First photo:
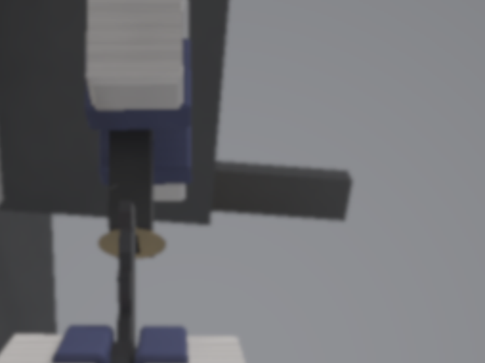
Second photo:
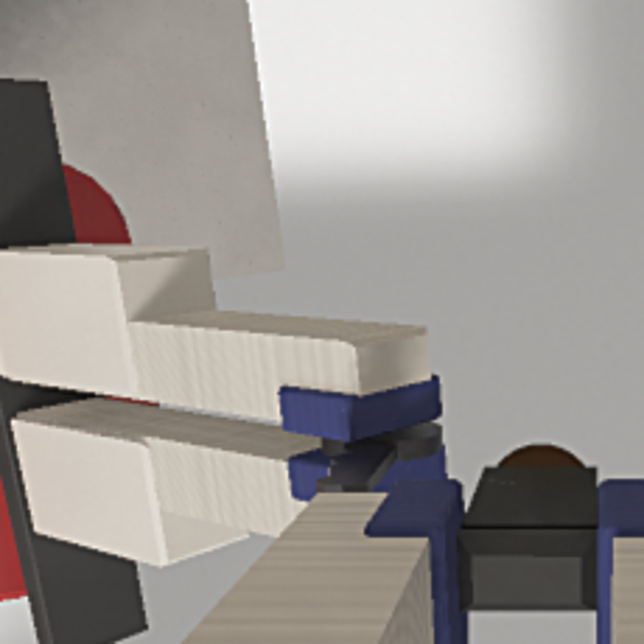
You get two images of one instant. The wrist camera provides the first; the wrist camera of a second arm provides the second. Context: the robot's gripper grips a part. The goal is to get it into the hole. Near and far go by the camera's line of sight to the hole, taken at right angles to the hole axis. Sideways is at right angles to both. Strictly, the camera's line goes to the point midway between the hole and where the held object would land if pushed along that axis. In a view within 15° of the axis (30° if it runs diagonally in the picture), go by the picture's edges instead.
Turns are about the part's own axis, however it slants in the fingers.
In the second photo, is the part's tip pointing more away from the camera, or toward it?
Toward
